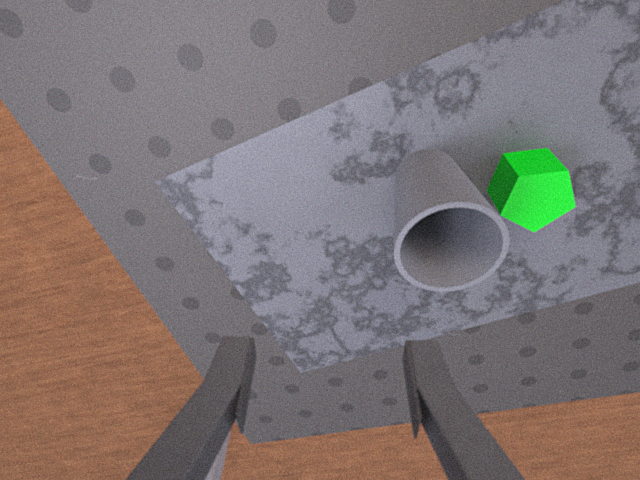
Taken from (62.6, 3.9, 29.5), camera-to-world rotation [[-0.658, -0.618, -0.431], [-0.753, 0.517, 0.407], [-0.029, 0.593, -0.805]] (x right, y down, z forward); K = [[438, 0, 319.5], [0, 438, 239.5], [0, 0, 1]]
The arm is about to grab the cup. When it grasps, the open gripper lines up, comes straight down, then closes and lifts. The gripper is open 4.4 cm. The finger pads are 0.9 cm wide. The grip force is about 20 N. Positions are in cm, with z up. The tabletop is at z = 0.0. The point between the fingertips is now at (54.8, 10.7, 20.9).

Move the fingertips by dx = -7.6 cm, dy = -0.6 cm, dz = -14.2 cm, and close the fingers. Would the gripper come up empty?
No
